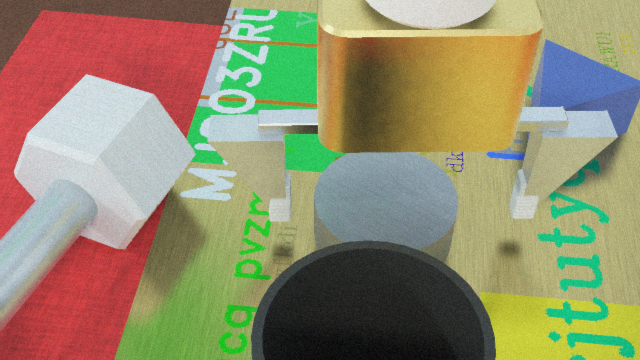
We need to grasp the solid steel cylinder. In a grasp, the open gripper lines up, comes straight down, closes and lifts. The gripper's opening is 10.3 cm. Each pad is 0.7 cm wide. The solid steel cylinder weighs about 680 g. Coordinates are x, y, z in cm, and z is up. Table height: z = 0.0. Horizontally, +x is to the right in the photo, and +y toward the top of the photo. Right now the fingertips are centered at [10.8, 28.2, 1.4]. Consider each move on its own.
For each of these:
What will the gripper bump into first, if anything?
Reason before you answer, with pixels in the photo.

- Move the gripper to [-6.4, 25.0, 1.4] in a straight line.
Path of the gripper's tip: [401, 212] to [16, 265]
Height above the table: 1.4 cm to 1.4 cm
After 2.7 cm, a finger hits the solid steel cylinder at [454, 212].
Answer: The solid steel cylinder

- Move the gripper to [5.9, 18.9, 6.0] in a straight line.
Path of the gripper's tip: [401, 212] to [288, 327]
Height above the table: 1.4 cm to 6.0 cm
After 10.2 cm, a finger hits the mug at [459, 279].
Answer: The mug
